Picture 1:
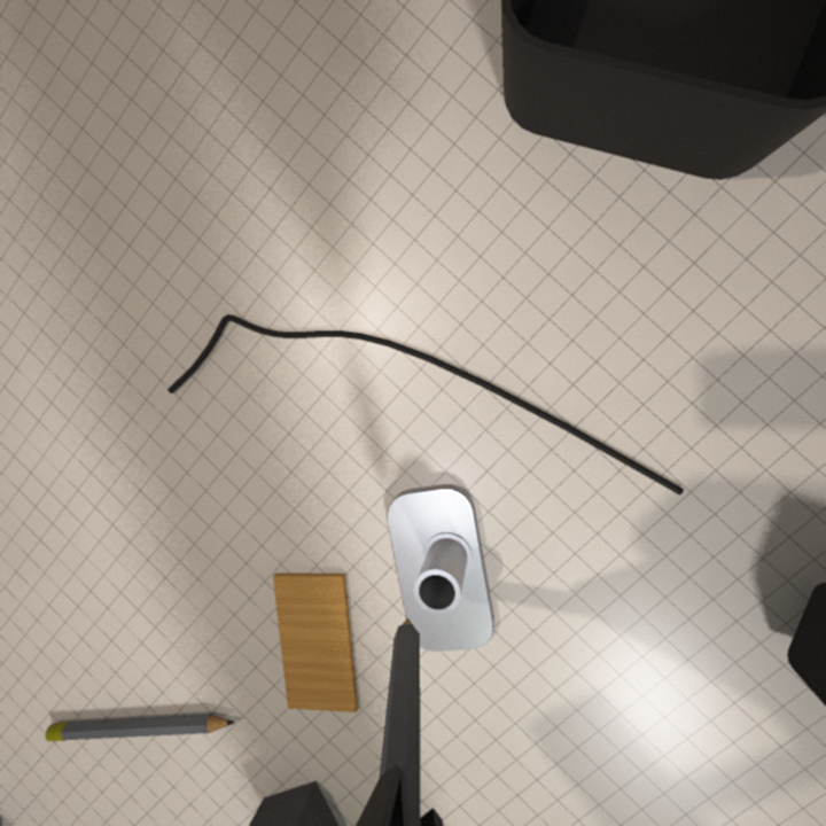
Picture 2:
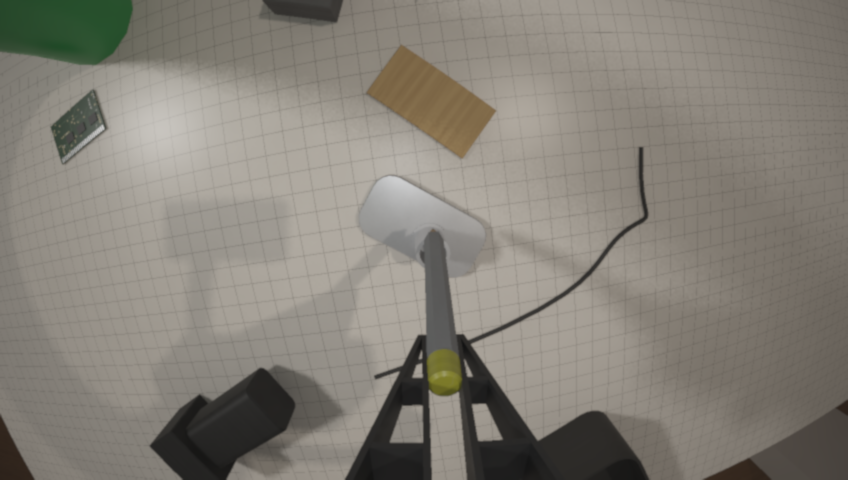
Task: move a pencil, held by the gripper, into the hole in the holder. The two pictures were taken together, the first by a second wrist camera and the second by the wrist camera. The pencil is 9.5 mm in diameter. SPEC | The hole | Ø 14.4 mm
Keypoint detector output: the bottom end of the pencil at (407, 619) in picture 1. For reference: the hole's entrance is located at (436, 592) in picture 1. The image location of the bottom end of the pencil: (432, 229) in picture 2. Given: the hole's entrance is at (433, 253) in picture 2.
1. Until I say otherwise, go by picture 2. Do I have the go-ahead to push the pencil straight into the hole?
No. Swing the pencil's back end 11 degrees toward the top of the picture, pivoting on its leading end. Shift the pencil 14.0 mm toward the bottom of the picture. Then push it straight in.
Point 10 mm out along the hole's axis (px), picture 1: (433, 604)
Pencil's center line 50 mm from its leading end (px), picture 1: (403, 693)
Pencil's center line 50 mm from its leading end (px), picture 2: (436, 273)
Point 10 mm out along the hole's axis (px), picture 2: (434, 258)
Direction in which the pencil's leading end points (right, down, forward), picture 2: [-0.01, -0.37, 0.93]
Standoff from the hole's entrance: 5.5 mm
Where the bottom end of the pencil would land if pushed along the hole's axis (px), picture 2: (432, 227)
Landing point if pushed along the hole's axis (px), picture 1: (410, 612)
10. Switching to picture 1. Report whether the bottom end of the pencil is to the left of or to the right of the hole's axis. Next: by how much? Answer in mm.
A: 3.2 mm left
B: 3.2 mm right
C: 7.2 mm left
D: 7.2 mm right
C
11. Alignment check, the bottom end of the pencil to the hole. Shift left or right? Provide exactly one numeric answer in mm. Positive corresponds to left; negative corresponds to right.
-7.2
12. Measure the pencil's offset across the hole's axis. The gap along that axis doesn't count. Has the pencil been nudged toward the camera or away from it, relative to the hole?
Away from it
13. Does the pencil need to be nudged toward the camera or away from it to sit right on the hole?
Toward it
